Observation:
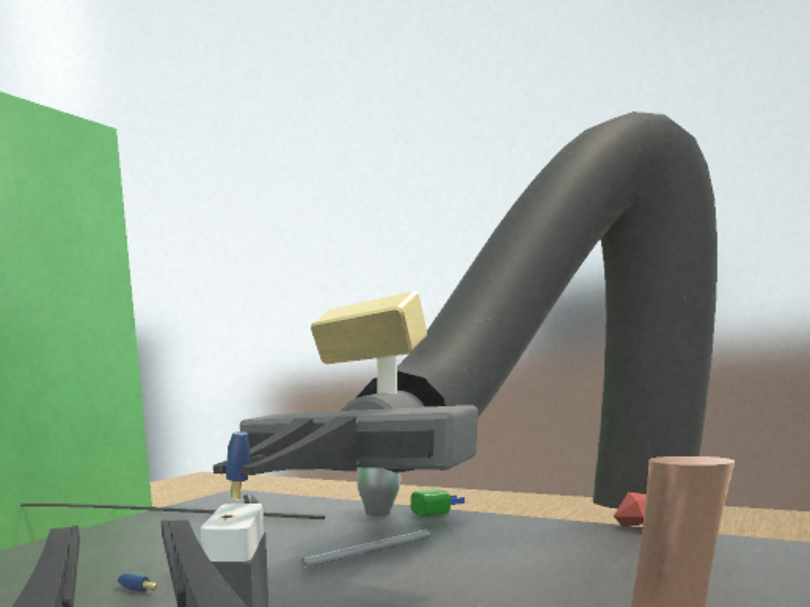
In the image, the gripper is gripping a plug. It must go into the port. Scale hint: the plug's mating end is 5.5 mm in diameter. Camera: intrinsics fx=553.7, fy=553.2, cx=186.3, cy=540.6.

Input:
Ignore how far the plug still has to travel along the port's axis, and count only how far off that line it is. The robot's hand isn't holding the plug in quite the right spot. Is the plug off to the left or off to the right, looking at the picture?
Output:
It's off to the right.
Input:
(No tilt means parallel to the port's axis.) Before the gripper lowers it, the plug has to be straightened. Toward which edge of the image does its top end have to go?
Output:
Left
